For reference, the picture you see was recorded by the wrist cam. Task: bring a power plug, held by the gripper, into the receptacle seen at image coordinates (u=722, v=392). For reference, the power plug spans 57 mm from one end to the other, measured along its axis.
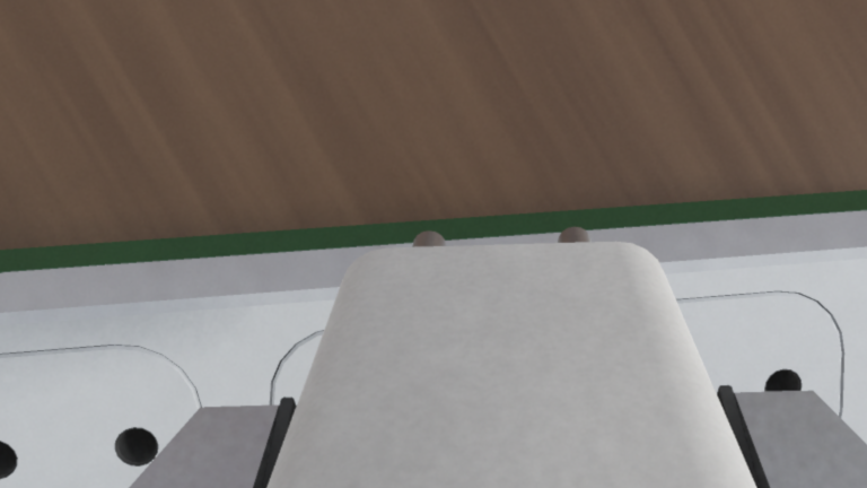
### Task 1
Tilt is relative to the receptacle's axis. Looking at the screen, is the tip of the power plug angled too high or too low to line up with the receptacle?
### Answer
Too high
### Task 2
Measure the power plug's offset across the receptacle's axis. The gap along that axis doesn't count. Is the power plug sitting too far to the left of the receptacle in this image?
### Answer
Yes
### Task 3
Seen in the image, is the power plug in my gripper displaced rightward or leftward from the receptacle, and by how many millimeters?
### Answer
Leftward, 34.3 mm
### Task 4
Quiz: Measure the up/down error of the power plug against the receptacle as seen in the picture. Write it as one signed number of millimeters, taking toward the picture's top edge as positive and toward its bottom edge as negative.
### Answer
+26.0 mm
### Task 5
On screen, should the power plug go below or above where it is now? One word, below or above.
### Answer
below
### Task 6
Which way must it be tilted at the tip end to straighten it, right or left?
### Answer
left
